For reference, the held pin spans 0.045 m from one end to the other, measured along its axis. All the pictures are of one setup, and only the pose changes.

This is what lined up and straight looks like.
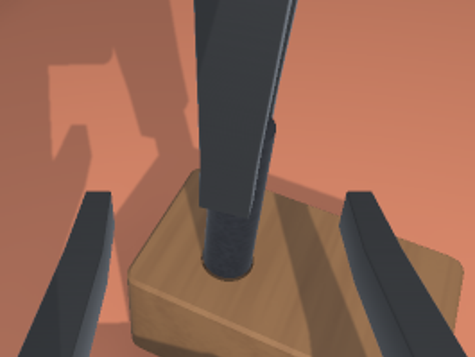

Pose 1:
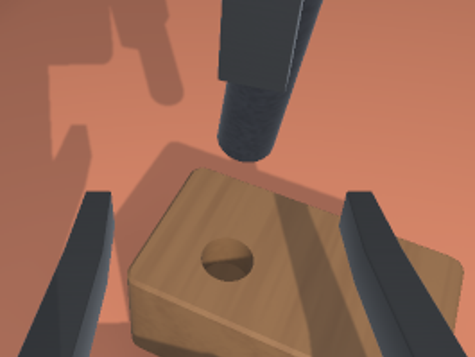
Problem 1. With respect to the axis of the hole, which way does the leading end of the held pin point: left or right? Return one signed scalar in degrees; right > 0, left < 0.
-4
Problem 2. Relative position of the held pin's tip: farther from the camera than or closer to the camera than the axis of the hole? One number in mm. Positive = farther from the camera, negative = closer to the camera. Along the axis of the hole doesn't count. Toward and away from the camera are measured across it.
+4.3
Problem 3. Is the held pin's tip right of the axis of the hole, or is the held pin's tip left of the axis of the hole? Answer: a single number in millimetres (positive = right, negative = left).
+0.4
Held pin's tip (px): (245, 137)
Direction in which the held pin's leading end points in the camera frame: [-0.05, 0.51, 0.86]

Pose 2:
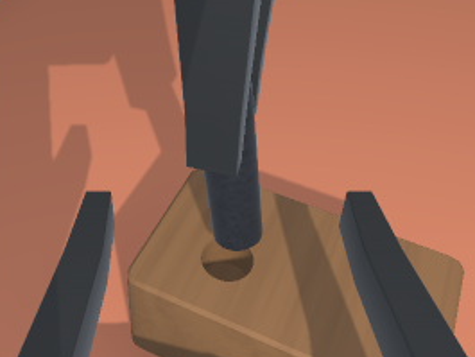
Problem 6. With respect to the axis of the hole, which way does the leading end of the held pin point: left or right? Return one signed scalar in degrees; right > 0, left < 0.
+10
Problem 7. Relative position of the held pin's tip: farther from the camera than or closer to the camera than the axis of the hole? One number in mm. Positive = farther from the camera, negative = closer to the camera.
+3.2
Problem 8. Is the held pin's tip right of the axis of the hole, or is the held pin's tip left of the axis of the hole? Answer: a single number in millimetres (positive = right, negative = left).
+1.6
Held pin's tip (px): (237, 231)
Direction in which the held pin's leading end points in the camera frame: [0.13, 0.75, 0.65]

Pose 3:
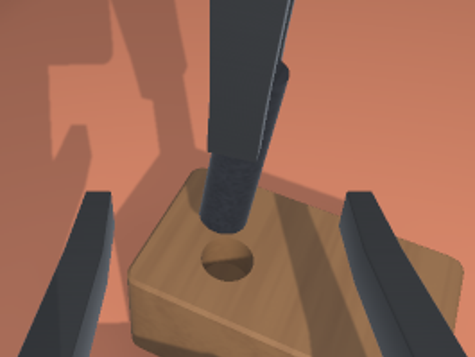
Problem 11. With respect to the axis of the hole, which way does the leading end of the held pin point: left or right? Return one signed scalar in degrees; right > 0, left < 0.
-5
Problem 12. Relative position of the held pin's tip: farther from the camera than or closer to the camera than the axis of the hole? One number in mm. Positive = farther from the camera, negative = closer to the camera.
+7.0
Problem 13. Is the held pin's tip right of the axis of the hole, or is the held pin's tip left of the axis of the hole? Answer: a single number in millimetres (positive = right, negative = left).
-2.4
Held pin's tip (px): (223, 215)
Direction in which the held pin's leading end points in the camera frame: [-0.12, 0.72, 0.69]
